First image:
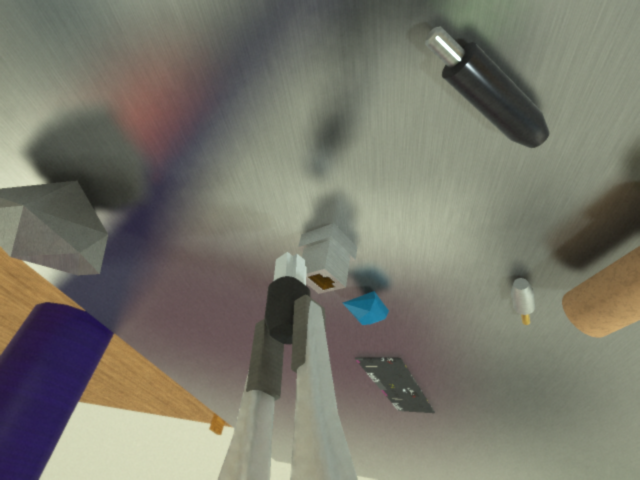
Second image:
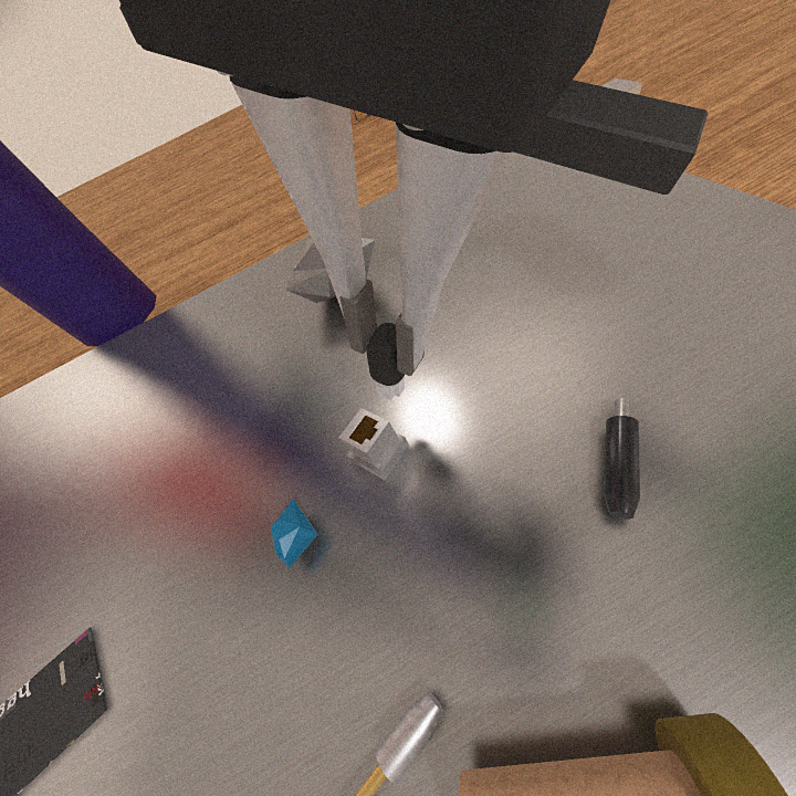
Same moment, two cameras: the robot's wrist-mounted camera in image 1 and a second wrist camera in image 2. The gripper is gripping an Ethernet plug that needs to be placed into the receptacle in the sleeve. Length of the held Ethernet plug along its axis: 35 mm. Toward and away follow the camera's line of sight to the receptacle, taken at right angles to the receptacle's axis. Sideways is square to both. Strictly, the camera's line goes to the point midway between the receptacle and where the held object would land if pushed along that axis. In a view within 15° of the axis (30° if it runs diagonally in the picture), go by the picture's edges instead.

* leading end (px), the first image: [291, 262]
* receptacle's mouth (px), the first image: [321, 281]
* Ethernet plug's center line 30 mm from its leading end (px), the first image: [287, 321]
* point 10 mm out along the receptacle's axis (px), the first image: [317, 301]
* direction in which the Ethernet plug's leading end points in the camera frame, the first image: [-0.01, -0.64, 0.77]
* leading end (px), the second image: [390, 387]
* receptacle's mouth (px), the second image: [363, 429]
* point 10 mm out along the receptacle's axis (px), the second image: [355, 417]
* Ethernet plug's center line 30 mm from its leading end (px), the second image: [388, 345]
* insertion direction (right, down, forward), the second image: [0.25, 0.53, 0.81]
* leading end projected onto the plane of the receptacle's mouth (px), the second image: [393, 392]
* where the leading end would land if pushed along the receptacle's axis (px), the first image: [293, 256]
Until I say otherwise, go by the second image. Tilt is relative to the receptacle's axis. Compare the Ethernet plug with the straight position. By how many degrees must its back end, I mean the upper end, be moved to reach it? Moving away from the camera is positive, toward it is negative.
+12°
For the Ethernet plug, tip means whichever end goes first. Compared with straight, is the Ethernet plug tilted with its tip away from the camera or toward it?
It's tilted with its tip away from the camera.
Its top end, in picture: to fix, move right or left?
left
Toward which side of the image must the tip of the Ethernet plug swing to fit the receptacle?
Right
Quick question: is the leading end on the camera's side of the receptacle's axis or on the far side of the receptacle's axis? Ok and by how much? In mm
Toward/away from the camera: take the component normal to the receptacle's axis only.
far side, 9.4 mm
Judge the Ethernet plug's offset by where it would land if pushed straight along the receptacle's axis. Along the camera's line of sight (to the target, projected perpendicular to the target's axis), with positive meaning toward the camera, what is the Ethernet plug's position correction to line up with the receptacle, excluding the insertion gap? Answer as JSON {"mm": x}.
{"mm": 9.4}
